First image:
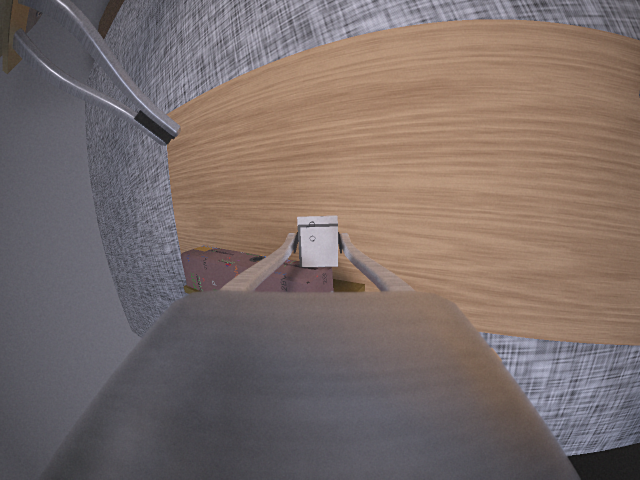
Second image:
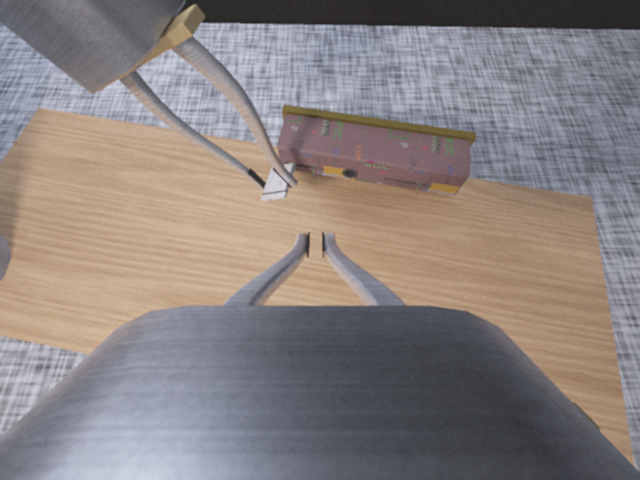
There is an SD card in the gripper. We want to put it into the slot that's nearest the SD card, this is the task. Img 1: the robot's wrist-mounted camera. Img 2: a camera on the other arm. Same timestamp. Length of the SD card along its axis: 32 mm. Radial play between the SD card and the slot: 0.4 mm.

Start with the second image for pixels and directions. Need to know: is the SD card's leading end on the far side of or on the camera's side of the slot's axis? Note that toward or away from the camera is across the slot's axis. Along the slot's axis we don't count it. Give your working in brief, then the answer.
The second image: leading end at (283, 165), slot at (300, 165)
The first image: leading end at (318, 266), slot at (300, 266)
Let g be the gap along the axis, d the offset away from the second image's camera, and s the offset to the right in the second image
s ≈ -12.7 mm
In the second image it looks 3.2 mm out along the axis: 0.82 g + 0.57 d + 0.02 s = 3.2
In the first image it looks 11.2 mm across the axis (right is positive): 0.76 d - 0.64 s = 11.2
Solving: g = 1.4 mm, d = 4.0 mm
So: Far side
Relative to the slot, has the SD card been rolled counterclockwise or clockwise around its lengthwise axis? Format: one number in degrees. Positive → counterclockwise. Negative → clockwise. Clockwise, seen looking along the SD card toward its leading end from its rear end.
32
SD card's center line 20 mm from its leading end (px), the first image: (317, 235)
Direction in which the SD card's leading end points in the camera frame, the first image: [0.03, 0.96, 0.28]
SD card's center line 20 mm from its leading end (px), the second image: (277, 186)
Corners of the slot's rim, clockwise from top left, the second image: (285, 162), (315, 167), (315, 169), (285, 164)
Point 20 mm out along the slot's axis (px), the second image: (295, 186)
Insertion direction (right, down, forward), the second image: [0.18, -0.90, 0.39]
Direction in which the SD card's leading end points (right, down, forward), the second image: [0.23, -0.90, 0.38]
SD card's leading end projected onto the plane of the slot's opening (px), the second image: (284, 164)
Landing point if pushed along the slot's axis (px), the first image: (319, 268)
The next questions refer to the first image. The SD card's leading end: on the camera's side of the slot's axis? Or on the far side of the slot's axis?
Camera's side
